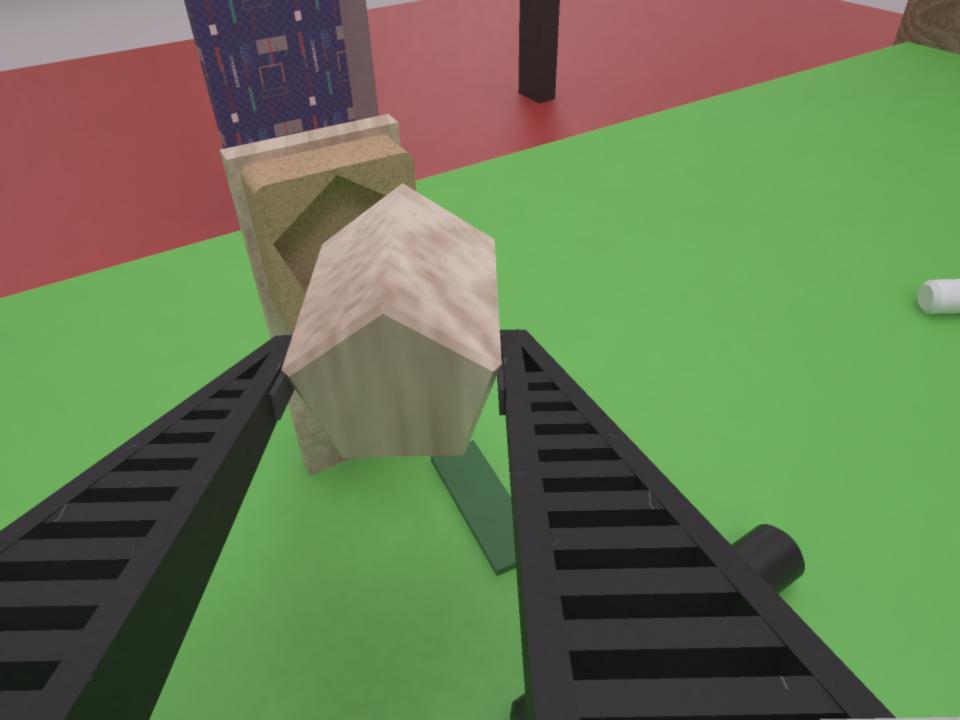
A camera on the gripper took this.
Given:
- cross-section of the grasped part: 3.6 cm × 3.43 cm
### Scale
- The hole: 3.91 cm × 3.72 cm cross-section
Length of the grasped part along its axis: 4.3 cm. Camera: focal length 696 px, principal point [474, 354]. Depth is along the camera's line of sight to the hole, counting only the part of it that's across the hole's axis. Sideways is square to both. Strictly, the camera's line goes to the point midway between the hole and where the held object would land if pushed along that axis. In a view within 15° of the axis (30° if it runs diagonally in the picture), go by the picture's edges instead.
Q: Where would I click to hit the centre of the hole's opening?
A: [348, 245]

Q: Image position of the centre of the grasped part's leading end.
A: [411, 262]

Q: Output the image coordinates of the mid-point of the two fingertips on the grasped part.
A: [401, 344]

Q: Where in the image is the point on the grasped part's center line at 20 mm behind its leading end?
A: [404, 317]

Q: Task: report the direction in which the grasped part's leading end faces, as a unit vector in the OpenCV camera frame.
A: [-0.01, -0.63, 0.78]

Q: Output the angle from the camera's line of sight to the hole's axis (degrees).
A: 33

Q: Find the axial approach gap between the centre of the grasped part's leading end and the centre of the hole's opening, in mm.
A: 41.7

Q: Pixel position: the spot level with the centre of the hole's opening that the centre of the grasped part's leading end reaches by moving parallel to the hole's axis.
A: [343, 188]

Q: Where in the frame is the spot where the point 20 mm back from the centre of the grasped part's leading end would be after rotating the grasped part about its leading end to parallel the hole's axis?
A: [453, 309]

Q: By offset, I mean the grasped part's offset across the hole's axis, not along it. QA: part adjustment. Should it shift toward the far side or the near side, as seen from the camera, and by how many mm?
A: Far side, 14.0 mm

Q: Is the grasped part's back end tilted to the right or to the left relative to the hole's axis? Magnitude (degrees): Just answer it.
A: 24° left

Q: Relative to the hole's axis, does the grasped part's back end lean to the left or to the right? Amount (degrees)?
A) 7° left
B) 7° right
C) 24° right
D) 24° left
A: D

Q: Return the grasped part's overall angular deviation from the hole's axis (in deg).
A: 28
